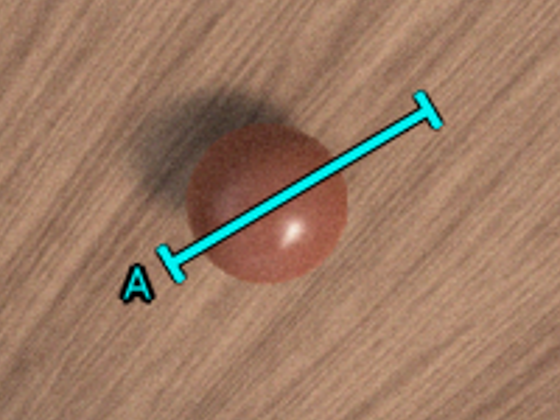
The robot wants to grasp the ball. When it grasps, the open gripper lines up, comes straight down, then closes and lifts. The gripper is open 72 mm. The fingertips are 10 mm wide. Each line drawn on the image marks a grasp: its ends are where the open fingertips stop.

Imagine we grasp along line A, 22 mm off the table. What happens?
It's held firmly, and lifts cleanly.
